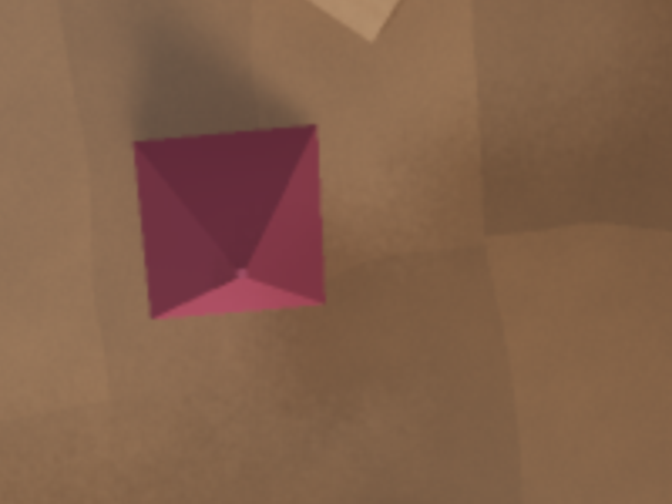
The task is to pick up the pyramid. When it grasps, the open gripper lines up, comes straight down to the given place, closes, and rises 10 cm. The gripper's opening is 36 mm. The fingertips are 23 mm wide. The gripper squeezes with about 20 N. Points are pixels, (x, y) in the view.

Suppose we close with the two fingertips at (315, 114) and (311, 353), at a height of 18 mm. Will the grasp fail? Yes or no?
No
